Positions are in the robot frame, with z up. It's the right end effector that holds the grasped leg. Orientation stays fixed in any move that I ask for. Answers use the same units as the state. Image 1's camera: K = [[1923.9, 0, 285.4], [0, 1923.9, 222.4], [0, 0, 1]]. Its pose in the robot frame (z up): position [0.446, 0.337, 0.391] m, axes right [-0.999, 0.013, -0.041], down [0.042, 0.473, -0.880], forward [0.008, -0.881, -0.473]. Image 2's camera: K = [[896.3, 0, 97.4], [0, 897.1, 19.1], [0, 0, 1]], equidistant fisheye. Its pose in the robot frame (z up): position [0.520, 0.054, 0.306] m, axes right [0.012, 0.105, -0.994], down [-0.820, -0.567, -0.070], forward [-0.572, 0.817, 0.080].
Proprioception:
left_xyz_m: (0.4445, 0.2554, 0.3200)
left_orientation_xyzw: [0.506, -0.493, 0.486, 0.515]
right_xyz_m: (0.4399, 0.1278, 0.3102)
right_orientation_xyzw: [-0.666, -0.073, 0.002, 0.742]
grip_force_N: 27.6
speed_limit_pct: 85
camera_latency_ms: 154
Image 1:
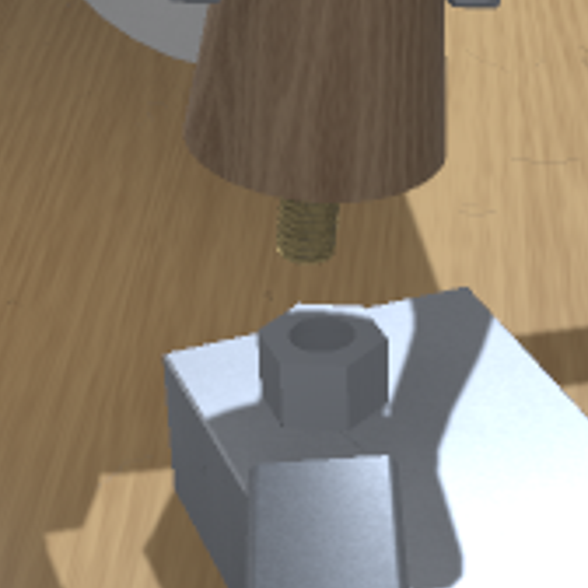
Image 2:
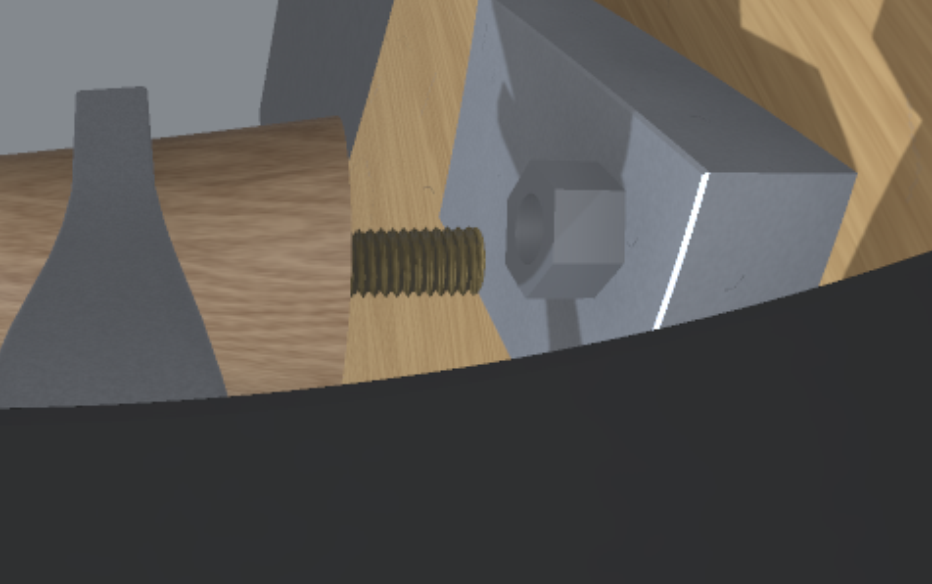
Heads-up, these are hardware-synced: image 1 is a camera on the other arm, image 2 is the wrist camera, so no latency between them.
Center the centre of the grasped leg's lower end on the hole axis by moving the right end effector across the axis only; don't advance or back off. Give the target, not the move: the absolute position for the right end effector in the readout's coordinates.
(0.4382, 0.1344, 0.3102)
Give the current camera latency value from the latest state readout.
154 ms
